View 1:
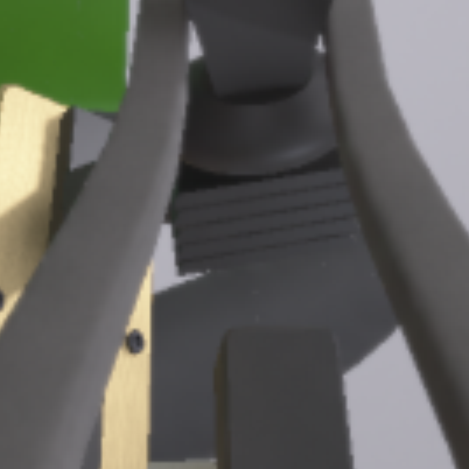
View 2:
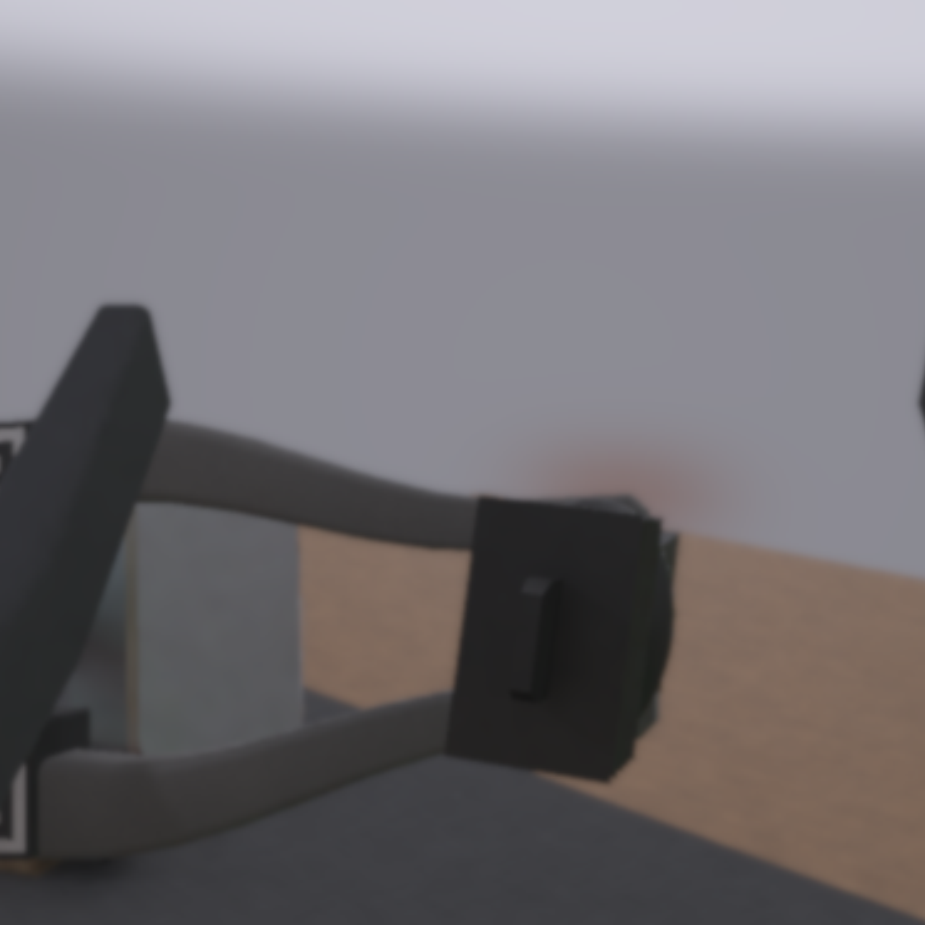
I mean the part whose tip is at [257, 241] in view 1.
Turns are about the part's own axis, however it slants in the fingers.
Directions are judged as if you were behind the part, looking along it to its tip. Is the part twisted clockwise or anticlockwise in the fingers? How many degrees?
anticlockwise, 10°
